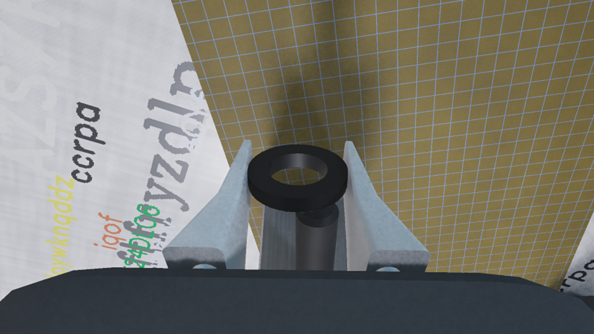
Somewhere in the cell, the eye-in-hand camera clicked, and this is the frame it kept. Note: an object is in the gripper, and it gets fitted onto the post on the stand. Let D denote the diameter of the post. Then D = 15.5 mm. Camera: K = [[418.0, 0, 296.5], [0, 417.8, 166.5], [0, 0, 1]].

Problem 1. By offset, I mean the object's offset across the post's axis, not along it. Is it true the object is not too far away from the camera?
Yes
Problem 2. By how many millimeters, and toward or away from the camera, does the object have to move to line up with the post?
12.3 mm away from the camera.
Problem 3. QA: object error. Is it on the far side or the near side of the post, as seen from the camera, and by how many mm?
Near side, 12.3 mm
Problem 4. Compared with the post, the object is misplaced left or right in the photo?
Left
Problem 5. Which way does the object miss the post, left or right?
left
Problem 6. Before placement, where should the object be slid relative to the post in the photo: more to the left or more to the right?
It should be slid more to the right.
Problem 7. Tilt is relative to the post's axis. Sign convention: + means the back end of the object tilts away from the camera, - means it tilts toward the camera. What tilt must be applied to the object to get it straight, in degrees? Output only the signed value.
-9
